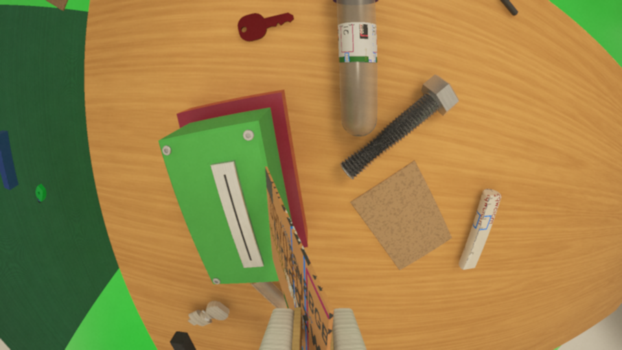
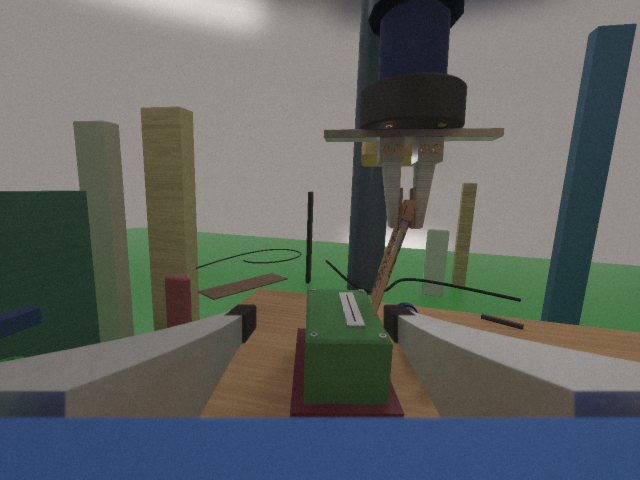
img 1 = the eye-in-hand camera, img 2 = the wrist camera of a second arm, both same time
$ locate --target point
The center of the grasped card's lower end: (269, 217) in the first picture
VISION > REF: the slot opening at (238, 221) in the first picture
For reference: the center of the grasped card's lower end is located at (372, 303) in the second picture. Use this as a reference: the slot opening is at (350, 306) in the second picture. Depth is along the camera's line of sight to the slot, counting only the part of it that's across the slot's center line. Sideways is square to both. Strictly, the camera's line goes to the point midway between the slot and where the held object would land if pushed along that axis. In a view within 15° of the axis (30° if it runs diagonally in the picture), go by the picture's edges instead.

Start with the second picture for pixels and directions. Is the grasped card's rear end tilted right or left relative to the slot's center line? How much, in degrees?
right, 15.4°

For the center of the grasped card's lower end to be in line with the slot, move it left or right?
left

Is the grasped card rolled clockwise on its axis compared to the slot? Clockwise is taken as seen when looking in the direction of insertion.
yes

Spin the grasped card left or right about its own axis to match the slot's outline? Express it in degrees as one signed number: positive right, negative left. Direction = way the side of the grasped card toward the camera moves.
8.0

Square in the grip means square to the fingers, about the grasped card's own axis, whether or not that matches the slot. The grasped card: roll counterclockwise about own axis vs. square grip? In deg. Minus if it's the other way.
-0.1

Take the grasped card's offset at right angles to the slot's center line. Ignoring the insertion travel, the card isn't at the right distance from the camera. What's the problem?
It's too far from the camera.

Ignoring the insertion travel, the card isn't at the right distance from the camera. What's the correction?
Bring it closer to the camera.

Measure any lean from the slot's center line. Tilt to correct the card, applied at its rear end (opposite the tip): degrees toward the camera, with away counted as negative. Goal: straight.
2.6°

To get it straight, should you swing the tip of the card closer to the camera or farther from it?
farther
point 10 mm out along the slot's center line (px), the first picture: (234, 232)
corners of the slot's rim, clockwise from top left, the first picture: (223, 176), (226, 176), (251, 259), (249, 259)
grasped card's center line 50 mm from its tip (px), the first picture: (292, 285)
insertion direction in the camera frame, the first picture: [-0.03, -0.38, 0.92]
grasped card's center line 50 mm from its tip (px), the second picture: (393, 244)
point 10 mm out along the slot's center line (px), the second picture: (351, 294)
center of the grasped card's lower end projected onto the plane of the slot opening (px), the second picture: (372, 306)
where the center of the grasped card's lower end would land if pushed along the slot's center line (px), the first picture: (270, 215)

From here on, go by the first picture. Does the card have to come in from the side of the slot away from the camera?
No

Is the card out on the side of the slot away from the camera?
No

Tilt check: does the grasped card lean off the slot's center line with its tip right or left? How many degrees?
left, 13.9°
